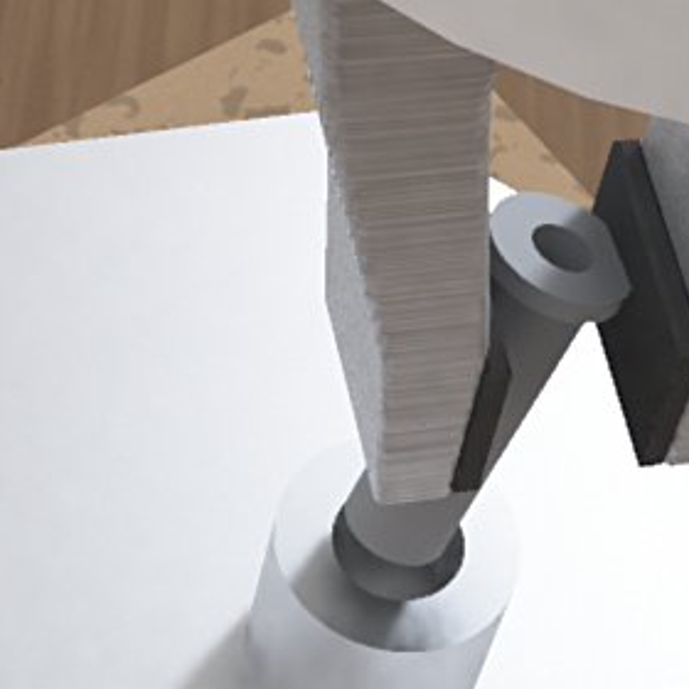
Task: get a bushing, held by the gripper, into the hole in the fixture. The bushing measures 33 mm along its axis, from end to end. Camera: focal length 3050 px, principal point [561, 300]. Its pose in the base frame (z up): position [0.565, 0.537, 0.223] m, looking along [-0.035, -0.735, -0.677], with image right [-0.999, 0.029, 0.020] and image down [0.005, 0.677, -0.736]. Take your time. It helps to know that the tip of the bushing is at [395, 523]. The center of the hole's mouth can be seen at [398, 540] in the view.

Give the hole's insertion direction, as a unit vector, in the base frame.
[0.18, -0.22, -0.96]
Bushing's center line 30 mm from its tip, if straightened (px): [460, 323]

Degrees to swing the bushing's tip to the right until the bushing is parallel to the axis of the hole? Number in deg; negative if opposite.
10

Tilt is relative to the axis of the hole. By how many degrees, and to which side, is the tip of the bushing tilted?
10° to the left
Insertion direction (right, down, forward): [-0.21, 0.56, 0.80]

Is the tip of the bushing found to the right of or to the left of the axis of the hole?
Left

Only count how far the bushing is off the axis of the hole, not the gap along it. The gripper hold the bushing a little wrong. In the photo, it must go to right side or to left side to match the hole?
Right side
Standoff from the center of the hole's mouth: 3.2 mm

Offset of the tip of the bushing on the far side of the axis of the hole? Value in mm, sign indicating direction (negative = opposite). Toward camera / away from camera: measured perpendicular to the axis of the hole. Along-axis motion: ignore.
-0.5
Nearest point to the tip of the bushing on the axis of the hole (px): [405, 521]
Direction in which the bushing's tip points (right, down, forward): [-0.43, 0.69, 0.58]

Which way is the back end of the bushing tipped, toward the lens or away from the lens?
Away from the lens
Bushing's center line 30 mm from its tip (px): [548, 271]
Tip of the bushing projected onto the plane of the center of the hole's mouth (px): [389, 542]

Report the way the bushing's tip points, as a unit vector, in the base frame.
[0.41, 0.03, -0.91]
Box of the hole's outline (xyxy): [331, 482, 465, 600]
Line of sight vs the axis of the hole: 31°
